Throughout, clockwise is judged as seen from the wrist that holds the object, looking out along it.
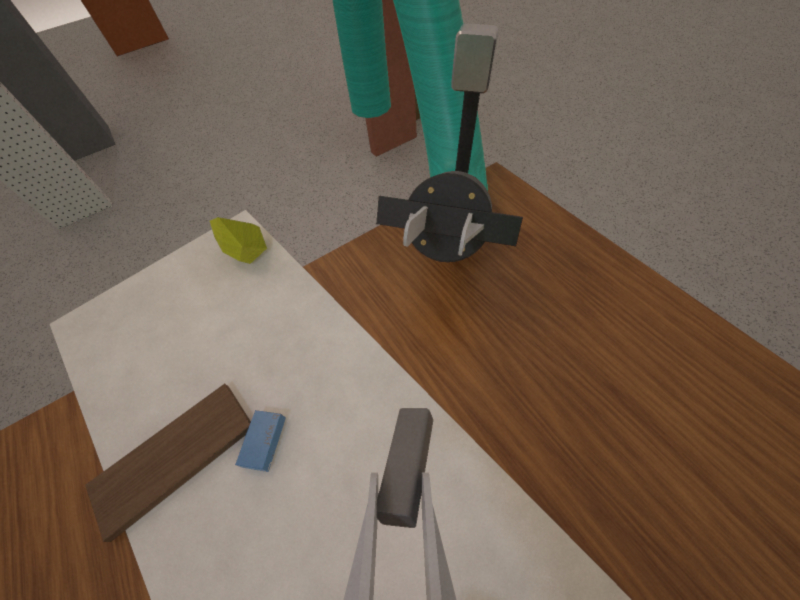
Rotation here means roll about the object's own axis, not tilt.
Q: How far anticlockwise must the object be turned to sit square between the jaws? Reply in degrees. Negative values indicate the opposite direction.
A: -17
